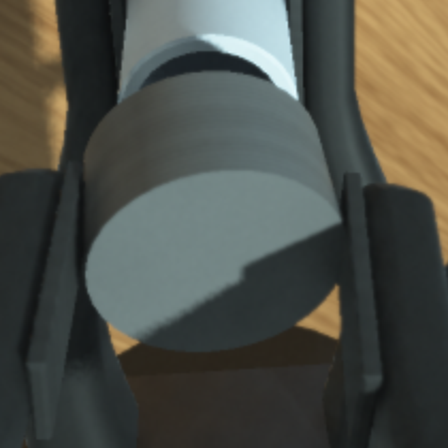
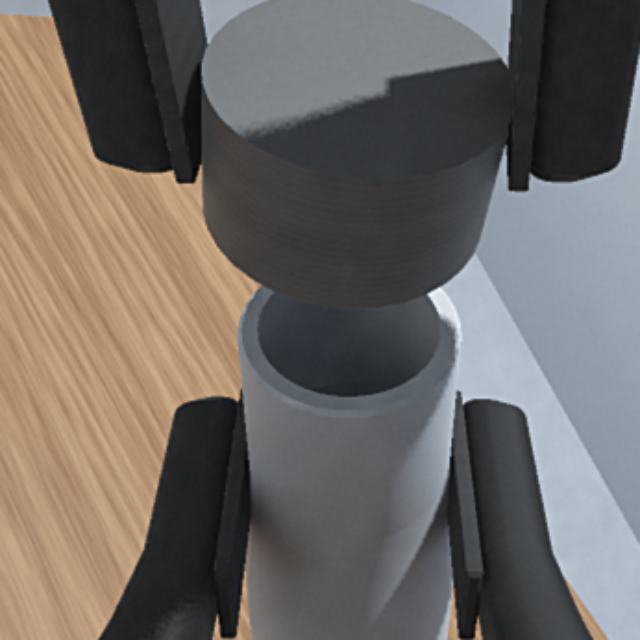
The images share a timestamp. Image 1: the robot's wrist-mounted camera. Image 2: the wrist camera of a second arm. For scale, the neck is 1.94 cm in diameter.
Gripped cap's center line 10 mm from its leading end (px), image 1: [214, 240]
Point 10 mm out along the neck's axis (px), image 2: [349, 236]
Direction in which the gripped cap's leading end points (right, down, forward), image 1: [-0.15, -0.55, 0.82]
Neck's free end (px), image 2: [349, 324]
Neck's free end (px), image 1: [208, 112]
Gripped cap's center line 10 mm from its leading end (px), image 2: [356, 106]
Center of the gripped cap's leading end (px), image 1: [202, 161]
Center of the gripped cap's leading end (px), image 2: [343, 202]
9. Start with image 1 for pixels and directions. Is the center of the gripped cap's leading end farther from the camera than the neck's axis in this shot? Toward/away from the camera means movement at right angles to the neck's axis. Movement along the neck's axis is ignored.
No
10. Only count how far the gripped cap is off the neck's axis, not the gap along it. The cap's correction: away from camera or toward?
Away from the camera.
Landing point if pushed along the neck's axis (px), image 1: [202, 92]
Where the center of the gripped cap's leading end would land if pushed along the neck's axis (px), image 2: [344, 303]
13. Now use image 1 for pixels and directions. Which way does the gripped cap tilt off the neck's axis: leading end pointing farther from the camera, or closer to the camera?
Closer
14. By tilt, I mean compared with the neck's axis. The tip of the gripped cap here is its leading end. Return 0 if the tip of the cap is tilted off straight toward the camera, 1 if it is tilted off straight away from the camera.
0
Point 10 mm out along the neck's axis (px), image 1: [208, 174]
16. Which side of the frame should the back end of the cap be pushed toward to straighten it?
Left
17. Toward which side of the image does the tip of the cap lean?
Left
